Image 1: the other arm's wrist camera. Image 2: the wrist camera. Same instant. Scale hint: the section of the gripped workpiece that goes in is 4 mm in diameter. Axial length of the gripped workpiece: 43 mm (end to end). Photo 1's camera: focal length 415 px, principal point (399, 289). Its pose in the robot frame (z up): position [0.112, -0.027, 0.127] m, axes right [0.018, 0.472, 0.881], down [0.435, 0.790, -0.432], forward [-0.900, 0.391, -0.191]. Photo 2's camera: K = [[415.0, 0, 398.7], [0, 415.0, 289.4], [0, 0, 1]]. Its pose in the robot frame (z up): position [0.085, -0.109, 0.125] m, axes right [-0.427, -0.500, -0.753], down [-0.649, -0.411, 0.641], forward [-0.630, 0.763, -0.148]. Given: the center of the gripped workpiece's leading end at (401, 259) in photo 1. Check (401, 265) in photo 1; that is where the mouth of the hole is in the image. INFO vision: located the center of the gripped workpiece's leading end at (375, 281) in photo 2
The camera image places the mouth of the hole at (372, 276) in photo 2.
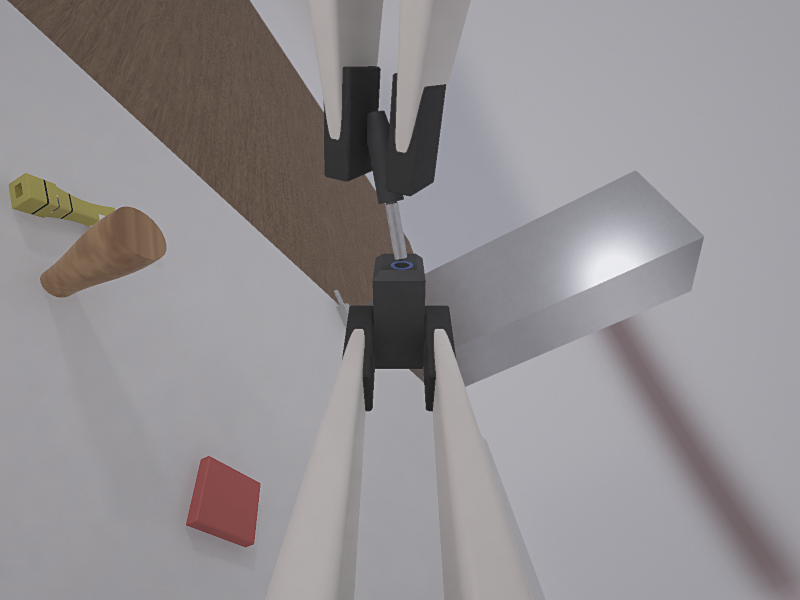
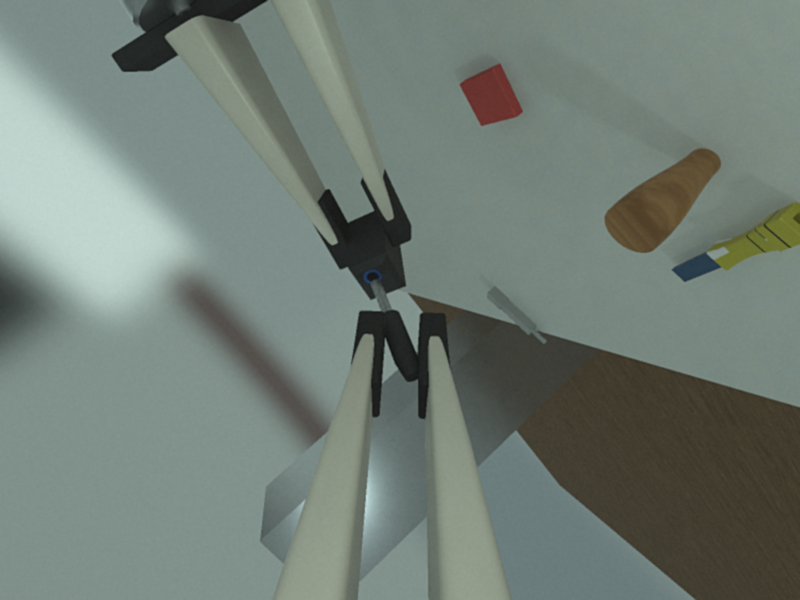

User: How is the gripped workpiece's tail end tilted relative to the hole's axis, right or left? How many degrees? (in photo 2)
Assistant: 13° right

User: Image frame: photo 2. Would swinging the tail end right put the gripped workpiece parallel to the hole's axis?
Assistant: No

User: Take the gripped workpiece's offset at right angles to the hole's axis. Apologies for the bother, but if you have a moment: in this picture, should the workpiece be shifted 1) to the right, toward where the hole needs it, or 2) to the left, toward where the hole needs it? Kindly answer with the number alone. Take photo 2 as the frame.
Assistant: 2

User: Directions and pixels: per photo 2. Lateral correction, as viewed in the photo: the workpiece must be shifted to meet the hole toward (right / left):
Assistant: Left

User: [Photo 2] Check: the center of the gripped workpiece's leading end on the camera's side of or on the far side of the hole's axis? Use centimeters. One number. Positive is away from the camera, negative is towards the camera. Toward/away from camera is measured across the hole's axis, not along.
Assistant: 0.17

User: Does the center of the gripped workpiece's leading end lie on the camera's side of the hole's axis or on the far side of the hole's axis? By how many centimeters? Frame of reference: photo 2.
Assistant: 0.17 cm to the far side

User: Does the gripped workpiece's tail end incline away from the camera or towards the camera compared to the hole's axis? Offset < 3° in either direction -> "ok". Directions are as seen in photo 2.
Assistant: Away

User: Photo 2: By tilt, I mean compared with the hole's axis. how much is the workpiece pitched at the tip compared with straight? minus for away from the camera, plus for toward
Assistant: +6°
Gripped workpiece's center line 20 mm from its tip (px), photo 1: (390, 194)
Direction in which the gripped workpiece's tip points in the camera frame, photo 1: [0.17, 0.95, 0.26]
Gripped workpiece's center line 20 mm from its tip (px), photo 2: (391, 321)
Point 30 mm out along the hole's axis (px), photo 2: (376, 336)
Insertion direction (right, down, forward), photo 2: [-0.08, -0.66, 0.74]
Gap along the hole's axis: 0.11 cm
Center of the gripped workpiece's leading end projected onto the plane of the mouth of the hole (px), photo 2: (375, 280)
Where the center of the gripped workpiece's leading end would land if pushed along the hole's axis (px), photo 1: (401, 262)
